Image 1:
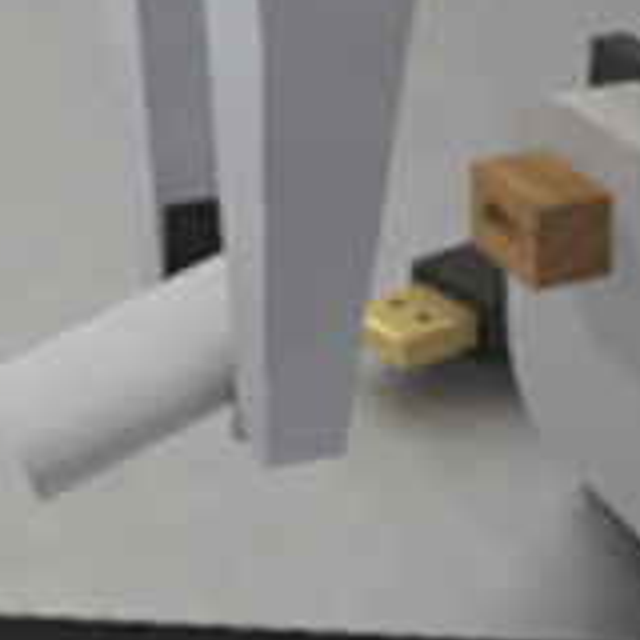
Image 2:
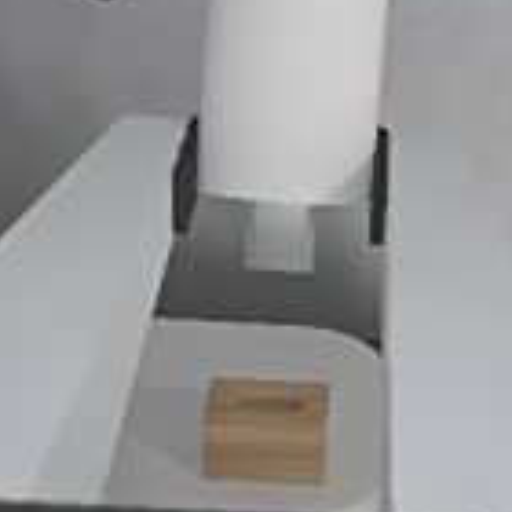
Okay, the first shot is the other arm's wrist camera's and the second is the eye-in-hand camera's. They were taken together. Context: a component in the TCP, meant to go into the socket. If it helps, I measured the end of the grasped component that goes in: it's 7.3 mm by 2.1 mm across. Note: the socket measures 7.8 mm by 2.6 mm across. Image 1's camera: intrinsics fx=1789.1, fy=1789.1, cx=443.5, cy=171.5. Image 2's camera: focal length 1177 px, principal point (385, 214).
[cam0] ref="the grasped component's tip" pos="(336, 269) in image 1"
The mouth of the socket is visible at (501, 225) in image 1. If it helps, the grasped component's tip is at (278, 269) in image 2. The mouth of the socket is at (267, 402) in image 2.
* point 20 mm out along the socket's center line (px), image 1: (300, 264)
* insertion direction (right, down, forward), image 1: [0.91, -0.16, 0.39]
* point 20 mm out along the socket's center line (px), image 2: (271, 245)
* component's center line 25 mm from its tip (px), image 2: (295, 32)
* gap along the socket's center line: 16.3 mm
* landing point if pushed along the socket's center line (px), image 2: (274, 394)
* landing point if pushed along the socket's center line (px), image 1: (498, 237)
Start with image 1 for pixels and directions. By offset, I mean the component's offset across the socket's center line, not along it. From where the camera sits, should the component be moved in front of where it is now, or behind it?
in front
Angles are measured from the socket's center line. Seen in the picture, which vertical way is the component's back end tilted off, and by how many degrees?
Down, 16°
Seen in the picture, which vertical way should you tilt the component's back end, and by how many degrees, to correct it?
Up, 16°
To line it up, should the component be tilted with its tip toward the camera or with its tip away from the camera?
Tilt it 9° with its tip away from the camera.
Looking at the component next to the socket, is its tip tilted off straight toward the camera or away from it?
Its tip is tilted off toward the camera.
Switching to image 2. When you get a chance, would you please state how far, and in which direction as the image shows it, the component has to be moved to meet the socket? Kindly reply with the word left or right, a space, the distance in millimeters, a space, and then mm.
left 0.7 mm
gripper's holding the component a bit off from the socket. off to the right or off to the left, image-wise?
to the right
